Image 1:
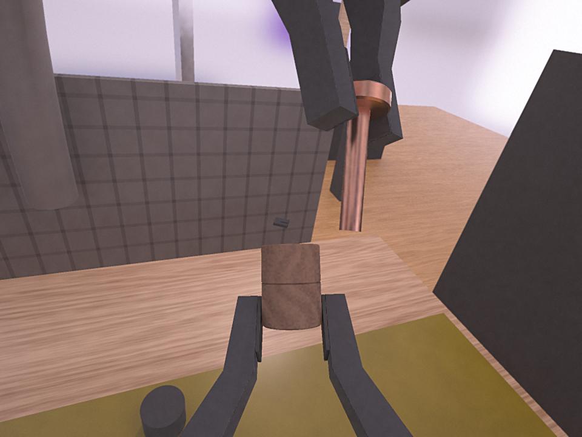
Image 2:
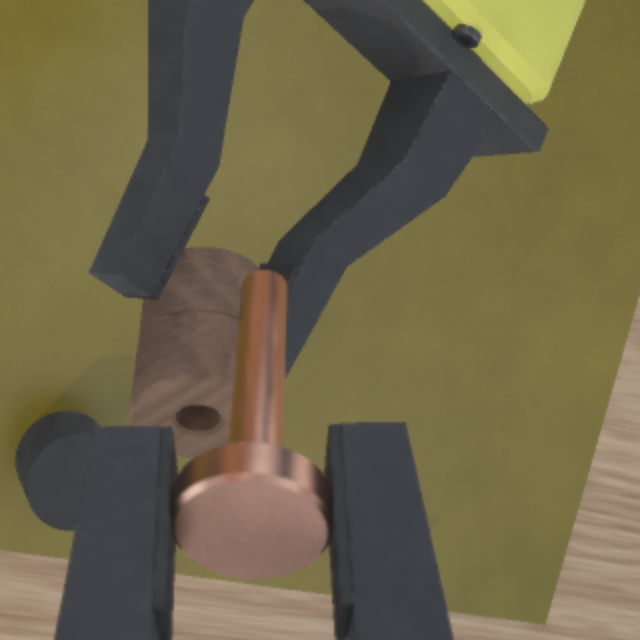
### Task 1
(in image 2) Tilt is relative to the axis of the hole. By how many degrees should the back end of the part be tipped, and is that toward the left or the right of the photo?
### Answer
2°, toward the right.
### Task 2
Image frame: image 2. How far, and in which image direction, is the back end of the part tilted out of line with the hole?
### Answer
2° to the left
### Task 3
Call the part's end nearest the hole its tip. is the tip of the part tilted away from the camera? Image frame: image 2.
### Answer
yes
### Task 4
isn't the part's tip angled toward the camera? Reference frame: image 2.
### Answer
no
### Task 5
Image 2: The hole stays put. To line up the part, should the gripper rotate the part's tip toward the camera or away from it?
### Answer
Rotate the tip 7° toward the camera.
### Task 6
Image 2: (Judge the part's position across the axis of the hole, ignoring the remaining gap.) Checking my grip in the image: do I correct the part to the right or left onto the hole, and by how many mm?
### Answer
Left, 7 mm
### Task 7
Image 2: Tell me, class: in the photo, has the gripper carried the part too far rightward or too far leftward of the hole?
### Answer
It has carried it too far rightward.
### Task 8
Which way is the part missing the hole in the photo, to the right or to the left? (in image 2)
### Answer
It's missing it to the right.
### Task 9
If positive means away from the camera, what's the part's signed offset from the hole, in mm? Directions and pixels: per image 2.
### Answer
-28 mm
